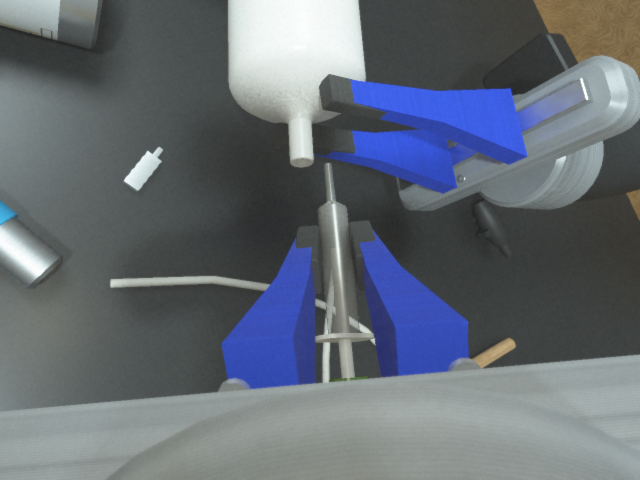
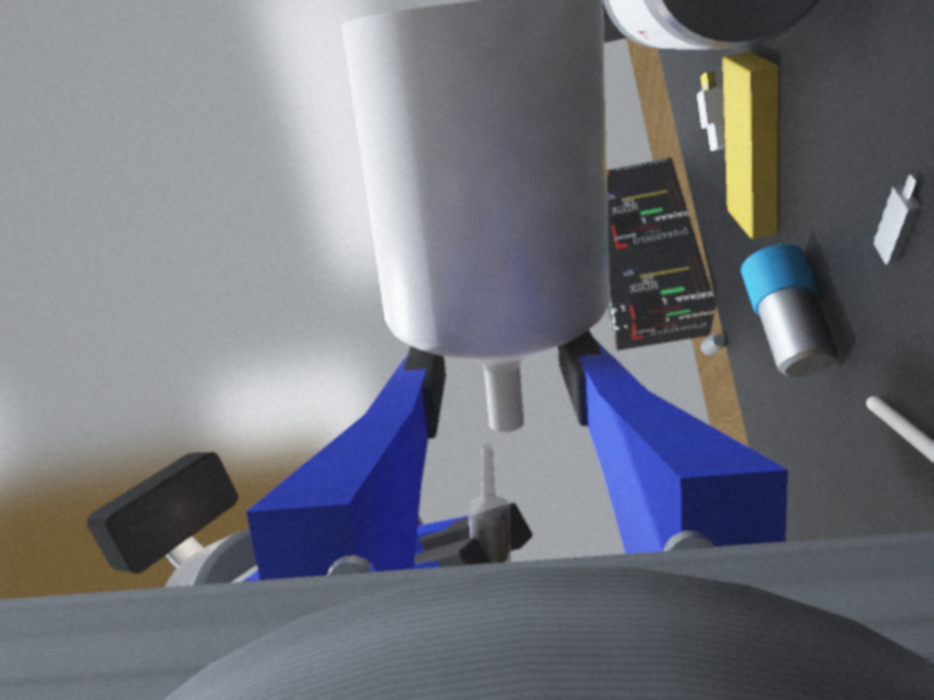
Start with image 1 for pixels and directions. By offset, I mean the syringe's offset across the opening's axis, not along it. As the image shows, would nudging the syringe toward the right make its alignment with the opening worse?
Yes

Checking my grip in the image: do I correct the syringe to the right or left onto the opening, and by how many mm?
Left, 10.6 mm

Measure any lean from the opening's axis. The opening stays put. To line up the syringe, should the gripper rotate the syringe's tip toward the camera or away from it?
Rotate the tip 3° toward the camera.

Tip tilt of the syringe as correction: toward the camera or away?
As correction, the tip should be tilted 3° toward the camera.

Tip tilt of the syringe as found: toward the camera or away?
As found, the tip is tilted 3° away from the camera.
